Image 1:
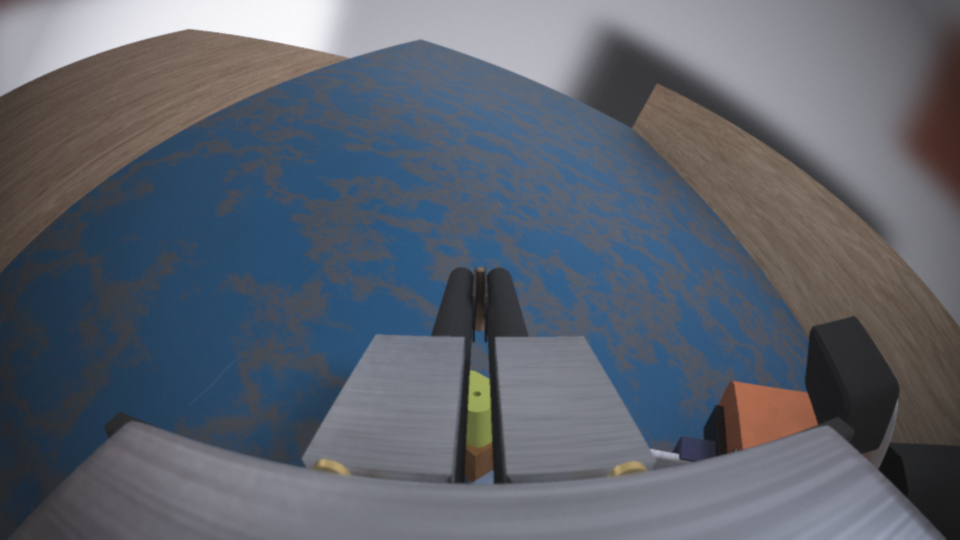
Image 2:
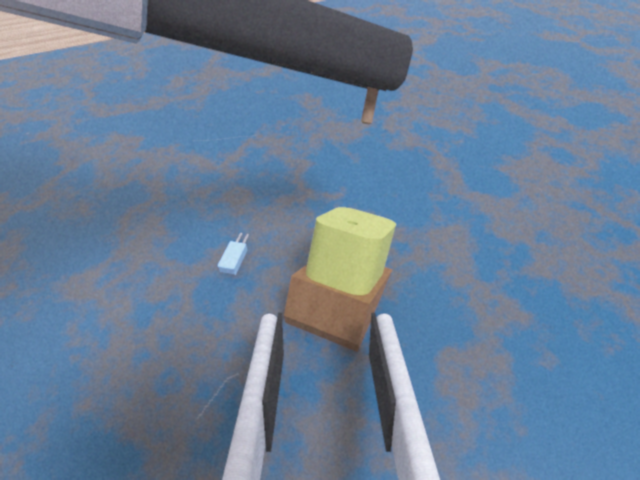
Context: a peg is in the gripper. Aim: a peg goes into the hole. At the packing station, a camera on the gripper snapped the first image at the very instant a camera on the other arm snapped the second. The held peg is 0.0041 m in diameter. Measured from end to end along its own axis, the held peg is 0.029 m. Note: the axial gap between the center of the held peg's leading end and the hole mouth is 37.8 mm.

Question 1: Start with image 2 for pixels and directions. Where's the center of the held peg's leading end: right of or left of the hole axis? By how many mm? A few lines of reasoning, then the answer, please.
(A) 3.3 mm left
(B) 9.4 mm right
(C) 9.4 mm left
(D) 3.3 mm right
Leading end at x=366, y=123, hole at x=352, y=222
Gap along the axis ≈ 37.8 mm
Pushed straight in, it lands at x=343, y=223
Its miss has a component of 8.3 px left
Scale that way ≈ 2.55 px/mm
Offset = 8.3 / 2.55 = 3.3 mm
=> A
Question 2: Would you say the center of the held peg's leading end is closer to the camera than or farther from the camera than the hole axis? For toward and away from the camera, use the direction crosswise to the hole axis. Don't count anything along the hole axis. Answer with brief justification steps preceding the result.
Image 2: leading end at x=366, y=123, hole at x=352, y=222
Image 1: leading end at x=479, y=330, hole at x=476, y=393
Let g be the gap along the axis, d the offset away from image 2's camera, and s the offset to the right in image 2
s ≈ -3.2 mm
In image 2 it looks 35.5 mm out along the axis: 0.96 g + 0.27 d = 35.5
In image 1 it looks 1.1 mm across the axis (right is positive): -0.84 d + 0.54 s = 1.1
Solving: g = 37.9 mm, d = -3.4 mm
=> closer
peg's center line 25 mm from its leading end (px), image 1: x=480, y=277
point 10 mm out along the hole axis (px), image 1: x=476, y=377
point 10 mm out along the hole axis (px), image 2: x=358, y=198
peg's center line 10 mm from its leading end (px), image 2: x=372, y=94
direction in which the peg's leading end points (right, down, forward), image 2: [-0.17, 0.92, 0.34]
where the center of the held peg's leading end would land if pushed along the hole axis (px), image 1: x=478, y=399
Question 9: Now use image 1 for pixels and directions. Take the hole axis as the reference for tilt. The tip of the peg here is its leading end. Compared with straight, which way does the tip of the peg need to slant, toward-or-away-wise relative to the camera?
Toward the camera
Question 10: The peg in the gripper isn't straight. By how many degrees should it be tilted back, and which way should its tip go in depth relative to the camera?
2°, tip toward the camera
